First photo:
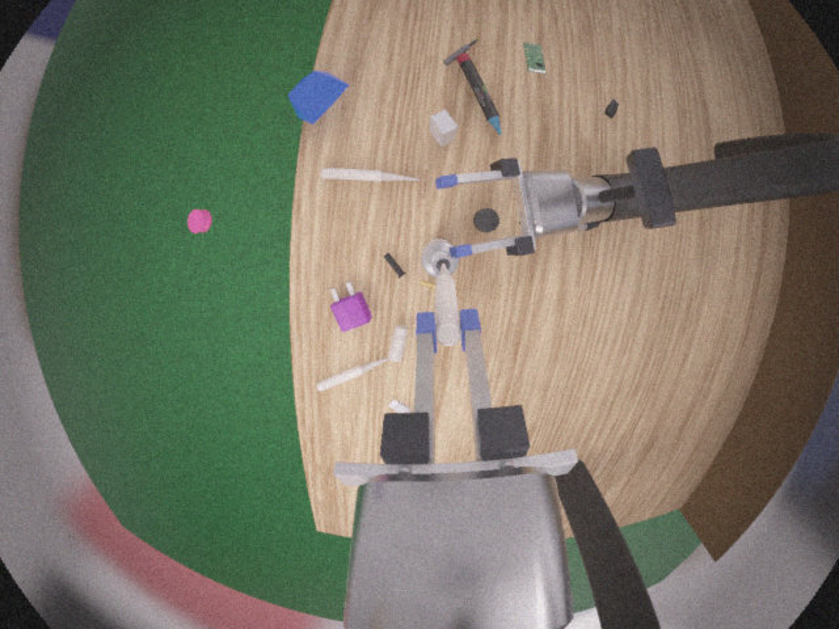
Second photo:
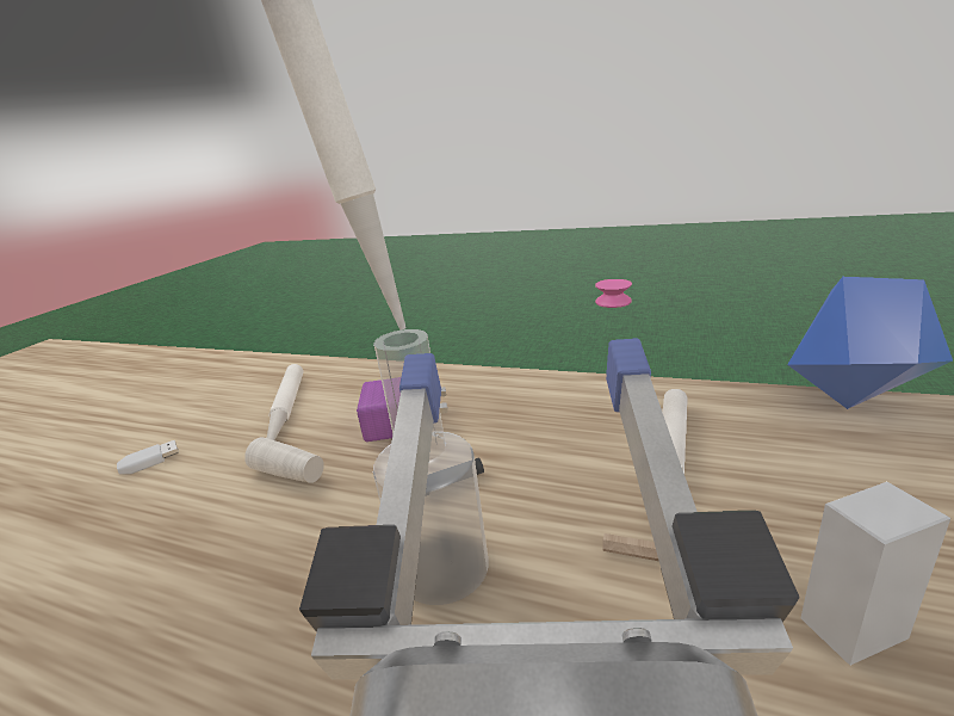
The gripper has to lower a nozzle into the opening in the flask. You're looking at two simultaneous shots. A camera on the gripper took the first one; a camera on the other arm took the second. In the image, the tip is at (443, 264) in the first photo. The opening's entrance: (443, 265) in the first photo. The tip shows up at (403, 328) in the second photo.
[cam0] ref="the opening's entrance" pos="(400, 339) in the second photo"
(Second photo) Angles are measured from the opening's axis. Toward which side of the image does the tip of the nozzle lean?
Right
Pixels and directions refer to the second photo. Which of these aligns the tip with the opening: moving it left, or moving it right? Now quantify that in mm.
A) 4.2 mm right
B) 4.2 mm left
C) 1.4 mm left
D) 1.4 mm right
C
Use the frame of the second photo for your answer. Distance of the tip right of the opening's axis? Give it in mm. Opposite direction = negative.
1.4
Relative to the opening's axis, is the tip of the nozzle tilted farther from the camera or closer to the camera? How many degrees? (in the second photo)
Closer, 6°
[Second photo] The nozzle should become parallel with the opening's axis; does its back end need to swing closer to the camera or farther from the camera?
Closer
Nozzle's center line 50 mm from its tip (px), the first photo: (445, 285)
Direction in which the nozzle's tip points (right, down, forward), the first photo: [0.05, -0.45, 0.89]
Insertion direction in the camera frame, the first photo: [0.02, -0.28, 0.96]
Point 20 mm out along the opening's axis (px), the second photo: (390, 284)
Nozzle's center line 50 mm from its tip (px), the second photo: (350, 181)
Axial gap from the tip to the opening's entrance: 3.9 mm
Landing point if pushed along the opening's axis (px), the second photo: (404, 339)
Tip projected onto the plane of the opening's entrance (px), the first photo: (443, 263)
